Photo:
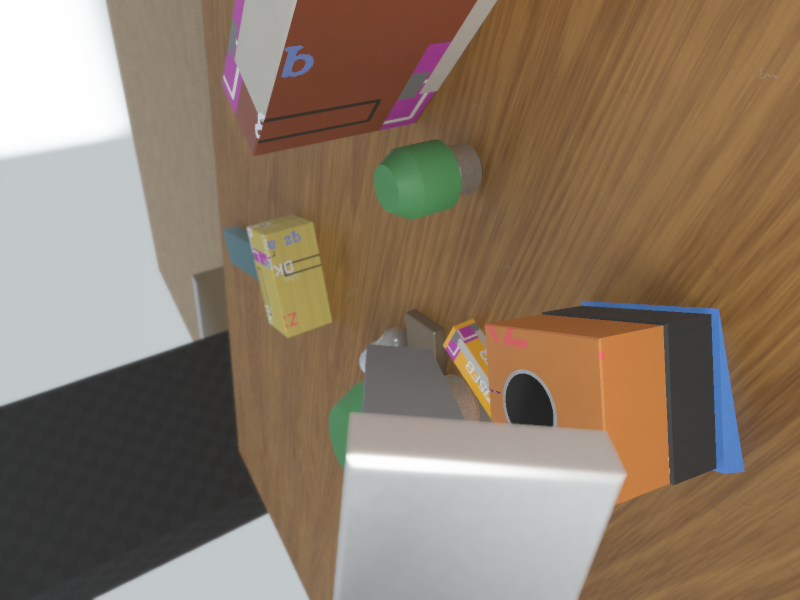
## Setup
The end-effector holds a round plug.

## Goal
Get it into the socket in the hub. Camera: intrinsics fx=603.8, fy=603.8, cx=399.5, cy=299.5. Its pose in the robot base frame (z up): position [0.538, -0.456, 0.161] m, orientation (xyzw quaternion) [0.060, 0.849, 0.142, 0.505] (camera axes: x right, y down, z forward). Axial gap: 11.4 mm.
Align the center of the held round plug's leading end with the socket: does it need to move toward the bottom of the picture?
yes

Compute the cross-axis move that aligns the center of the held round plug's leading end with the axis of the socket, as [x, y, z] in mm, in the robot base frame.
[-11.7, 0.9, 0.2]

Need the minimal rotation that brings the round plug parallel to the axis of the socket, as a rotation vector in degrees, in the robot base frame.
[2, -1, 0]

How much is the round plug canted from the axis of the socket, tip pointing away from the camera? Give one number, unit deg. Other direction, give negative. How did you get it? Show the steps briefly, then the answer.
Tip at (465, 405)
30 mm back along its center line: (363, 433)
If it were straight, that would be at (364, 430)
The difference has a component of 1.1 px further from the camera
At about 1.62 px/mm, that's 1.1 / 1.62 = 0.7 mm
Its tail end leans asin(0.7 / 30) = 1° that way, so its tip points nearer to the camera
=> -1

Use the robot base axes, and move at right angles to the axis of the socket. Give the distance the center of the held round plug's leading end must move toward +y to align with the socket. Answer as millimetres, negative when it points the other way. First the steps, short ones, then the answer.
Move toward the bottom of the picture ≈ 4.7 mm, along [-0.33, 0.93, 0.18]
Move further from the camera ≈ -10.7 mm, along [0.94, 0.33, 0.06]
y: 4.7 × 0.93 + -10.7 × 0.33 = 0.8 mm
=> 0.8

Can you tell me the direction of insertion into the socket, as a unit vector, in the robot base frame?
[0.00, 0.19, -0.98]

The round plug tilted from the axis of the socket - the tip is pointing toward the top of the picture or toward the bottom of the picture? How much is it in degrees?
up, 1°

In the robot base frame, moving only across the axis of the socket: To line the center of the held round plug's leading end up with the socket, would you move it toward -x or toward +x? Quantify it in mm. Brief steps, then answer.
Move toward the bottom of the picture ≈ 4.7 mm, along [-0.33, 0.93, 0.18]
Move further from the camera ≈ -10.7 mm, along [0.94, 0.33, 0.06]
x: 4.7 × -0.33 + -10.7 × 0.94 = -11.6 mm
=> -x, 11.6 mm

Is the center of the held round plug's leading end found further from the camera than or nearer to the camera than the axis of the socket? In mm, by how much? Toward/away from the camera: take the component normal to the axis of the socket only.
further, 10.7 mm

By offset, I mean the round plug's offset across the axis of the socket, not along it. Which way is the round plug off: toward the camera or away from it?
Away from the camera, 10.7 mm.
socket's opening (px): (528, 409)
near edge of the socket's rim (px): (551, 403)
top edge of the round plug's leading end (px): (459, 382)
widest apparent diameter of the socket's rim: 74 px
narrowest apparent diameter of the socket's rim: 45 px
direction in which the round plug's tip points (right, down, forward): [0.88, -0.14, 0.46]
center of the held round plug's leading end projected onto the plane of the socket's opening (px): (499, 397)
